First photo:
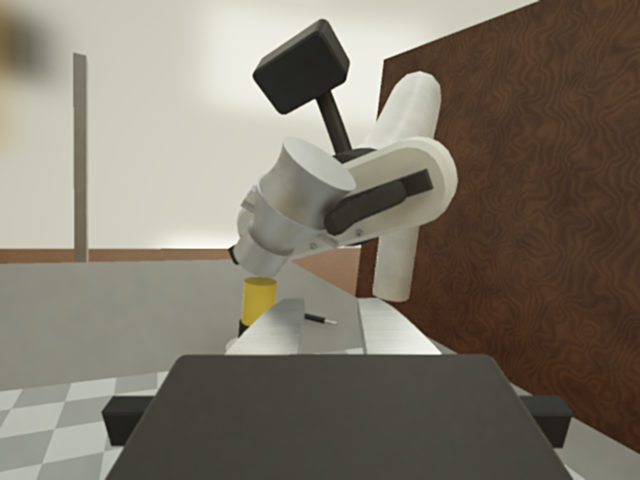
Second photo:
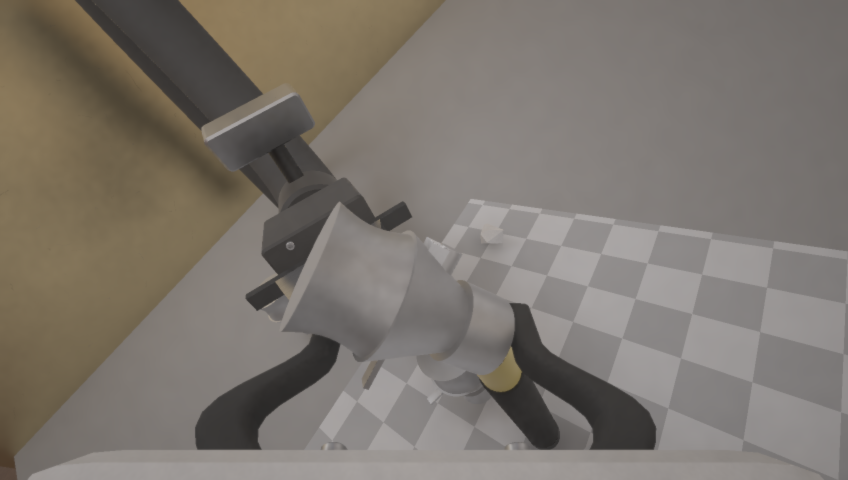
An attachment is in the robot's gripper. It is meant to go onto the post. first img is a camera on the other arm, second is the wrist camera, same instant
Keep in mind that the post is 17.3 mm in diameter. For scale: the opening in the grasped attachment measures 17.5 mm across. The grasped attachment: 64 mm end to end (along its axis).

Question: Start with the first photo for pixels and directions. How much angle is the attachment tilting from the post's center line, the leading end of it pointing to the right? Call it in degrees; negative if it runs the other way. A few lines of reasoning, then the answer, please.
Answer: Leading end at (257, 258)
50 mm back along its center line: (305, 186)
If it were straight, that would be at (264, 163)
The difference has a component of 40.9 px to the right
At about 2.05 px/mm, that's 40.9 / 2.05 = 20.0 mm
Its top leans asin(20.0 / 50) = 24° that way, so its leading end points to the left
So: -24
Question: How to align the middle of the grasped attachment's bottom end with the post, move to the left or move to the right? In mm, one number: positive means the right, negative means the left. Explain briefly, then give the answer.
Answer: Leading end at (257, 258), post at (260, 281)
Gap along the axis ≈ 11.3 mm
Pushed straight on, it lands at (255, 279)
Its miss has a component of 5.3 px to the left
Scale that way ≈ 1.89 px/mm
Offset = 5.3 / 1.89 = 2.8 mm
So: +2.8
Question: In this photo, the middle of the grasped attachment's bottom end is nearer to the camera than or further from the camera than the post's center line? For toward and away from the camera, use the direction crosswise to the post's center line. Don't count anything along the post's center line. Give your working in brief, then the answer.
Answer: The first photo: leading end at (257, 258), post at (260, 281)
The second photo: leading end at (487, 334), post at (485, 347)
Let g be the gap along the axis, d the offset away from the first photo's camera, and s the offset to the right in the first photo
s ≈ -2.8 mm
In the first photo it looks 11.7 mm out along the axis: 0.96 g + 0.28 d = 11.7
In the second photo it looks 3.0 mm out along the axis: 0.47 g - 0.86 d - 0.2 s = 3.0
Solving: g = 11.2 mm, d = 3.3 mm
So: further
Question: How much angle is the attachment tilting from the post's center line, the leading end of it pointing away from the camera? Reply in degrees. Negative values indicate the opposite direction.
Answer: +26
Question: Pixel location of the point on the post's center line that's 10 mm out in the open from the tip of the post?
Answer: (262, 262)
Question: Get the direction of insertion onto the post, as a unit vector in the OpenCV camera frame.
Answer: [-0.10, 0.98, 0.15]
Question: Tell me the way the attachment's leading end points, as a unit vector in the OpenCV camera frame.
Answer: [-0.53, 0.71, 0.46]
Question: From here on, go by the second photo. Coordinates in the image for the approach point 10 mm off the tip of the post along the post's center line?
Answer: (476, 336)
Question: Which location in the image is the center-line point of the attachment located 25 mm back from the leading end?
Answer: (426, 309)
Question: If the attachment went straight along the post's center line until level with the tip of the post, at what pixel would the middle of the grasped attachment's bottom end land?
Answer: (496, 347)
